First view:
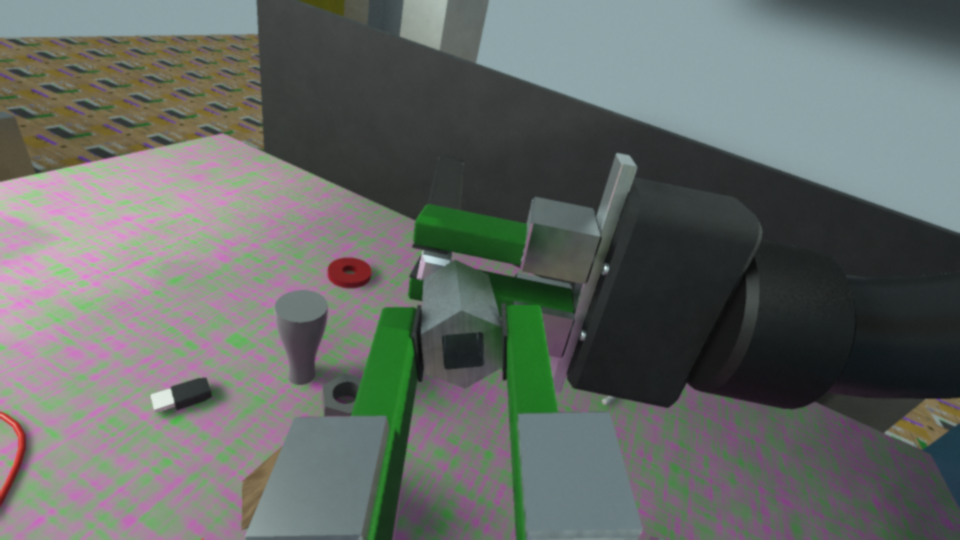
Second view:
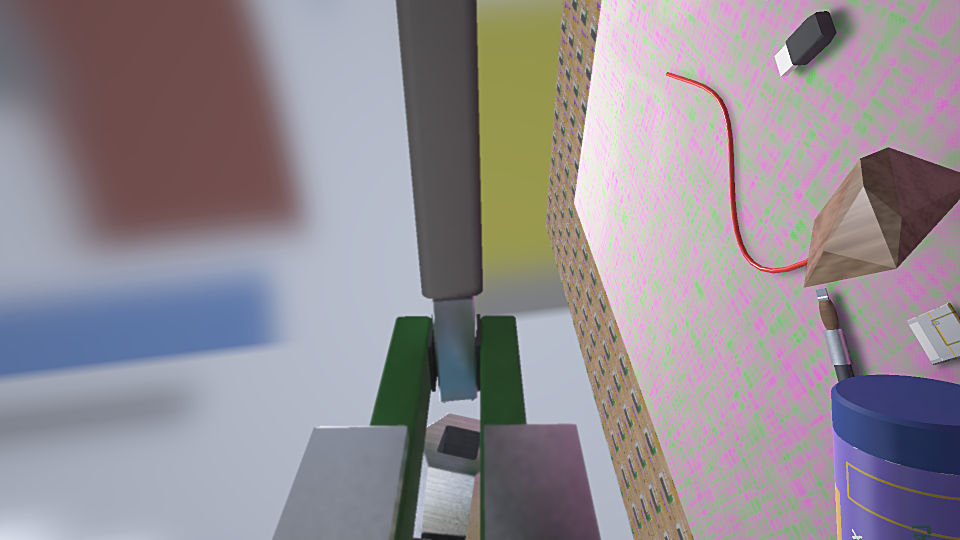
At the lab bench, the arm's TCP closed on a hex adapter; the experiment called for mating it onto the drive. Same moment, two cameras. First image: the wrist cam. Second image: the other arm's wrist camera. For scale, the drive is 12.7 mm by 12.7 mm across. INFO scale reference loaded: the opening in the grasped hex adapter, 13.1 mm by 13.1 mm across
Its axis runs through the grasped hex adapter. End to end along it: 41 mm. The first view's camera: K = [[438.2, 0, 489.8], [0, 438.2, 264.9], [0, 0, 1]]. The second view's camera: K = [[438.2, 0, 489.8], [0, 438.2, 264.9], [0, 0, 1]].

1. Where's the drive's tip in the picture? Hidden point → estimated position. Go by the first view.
x=433, y=272
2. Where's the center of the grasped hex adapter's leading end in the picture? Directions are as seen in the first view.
x=457, y=293
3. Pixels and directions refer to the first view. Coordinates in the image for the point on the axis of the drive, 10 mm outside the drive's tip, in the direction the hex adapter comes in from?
x=431, y=285
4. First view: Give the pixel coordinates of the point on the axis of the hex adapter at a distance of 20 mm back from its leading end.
x=459, y=317
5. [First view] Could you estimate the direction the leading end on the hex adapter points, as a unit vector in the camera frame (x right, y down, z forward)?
[-0.12, -0.39, 0.91]
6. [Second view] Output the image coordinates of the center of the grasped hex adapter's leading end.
x=460, y=441
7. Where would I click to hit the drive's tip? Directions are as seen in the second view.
x=458, y=392
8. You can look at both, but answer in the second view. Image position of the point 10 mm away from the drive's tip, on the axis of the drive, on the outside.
x=459, y=414
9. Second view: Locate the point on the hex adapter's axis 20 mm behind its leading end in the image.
x=454, y=486
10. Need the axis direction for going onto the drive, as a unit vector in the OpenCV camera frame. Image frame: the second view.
[-0.01, -0.91, -0.42]
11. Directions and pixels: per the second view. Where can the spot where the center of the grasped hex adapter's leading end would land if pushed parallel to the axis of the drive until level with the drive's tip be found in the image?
x=458, y=414
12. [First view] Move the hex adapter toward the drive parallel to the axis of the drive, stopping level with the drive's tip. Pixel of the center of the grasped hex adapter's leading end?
x=457, y=277
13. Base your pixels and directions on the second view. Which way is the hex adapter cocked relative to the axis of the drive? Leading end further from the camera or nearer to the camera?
further
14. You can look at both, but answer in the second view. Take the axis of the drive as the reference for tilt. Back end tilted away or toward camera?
toward
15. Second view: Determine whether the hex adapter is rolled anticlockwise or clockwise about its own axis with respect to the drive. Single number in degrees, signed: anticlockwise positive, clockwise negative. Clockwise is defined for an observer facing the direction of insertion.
+16.0
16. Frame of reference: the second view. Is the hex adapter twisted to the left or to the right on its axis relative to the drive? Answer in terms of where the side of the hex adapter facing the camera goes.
left
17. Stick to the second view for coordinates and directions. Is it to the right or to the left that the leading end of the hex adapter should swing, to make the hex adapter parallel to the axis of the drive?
left
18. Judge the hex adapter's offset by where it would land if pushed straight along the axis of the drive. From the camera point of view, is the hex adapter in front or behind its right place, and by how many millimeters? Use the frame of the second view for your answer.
In front, 10.5 mm
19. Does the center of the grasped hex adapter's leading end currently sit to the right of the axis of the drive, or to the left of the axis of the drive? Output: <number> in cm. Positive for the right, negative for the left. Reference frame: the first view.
+1.05
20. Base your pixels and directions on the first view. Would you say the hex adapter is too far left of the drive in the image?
No
